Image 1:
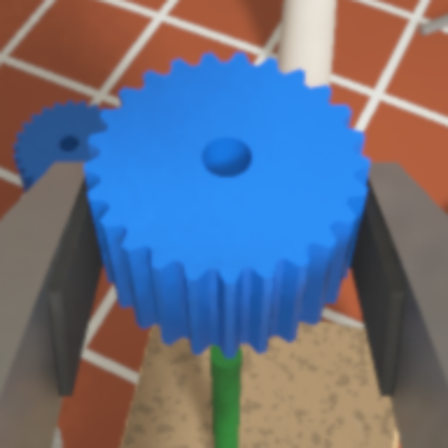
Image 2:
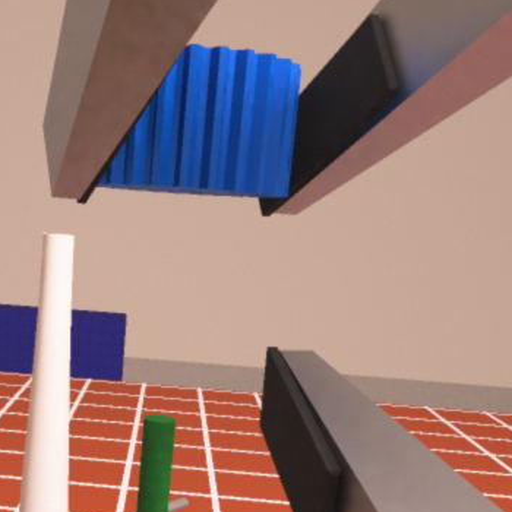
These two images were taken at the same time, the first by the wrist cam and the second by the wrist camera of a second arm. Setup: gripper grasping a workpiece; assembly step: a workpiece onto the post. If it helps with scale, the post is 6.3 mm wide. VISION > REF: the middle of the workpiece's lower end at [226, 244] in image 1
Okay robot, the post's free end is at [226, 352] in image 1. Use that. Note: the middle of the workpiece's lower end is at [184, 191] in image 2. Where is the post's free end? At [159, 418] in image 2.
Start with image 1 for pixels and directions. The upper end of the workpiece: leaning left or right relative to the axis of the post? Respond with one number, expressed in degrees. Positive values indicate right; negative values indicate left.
0
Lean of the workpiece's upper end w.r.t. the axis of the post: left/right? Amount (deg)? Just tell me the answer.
0°
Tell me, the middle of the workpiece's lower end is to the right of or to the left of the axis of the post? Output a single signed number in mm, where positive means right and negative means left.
0.1
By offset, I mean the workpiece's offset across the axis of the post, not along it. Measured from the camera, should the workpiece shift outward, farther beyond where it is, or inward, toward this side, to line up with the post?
Outward
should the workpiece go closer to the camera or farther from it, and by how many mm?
farther from the camera, 1.9 mm
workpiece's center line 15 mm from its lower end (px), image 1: [226, 186]
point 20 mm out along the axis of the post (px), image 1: [226, 304]
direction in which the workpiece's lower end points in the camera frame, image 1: [0.00, 0.55, 0.84]
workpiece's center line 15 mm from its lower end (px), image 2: [191, 105]
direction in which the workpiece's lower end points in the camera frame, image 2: [-0.06, 0.98, 0.21]
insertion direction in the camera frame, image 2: [-0.06, 0.98, 0.21]
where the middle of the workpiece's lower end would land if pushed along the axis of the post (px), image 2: [164, 420]
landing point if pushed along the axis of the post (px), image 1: [226, 361]
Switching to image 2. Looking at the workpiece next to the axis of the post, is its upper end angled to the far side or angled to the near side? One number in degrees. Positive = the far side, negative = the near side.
0
